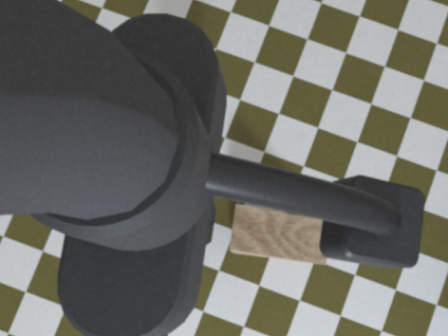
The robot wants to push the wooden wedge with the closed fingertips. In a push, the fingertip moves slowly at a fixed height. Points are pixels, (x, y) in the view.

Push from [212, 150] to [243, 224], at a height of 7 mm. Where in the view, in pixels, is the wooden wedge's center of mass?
[269, 234]

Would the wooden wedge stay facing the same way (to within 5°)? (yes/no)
no
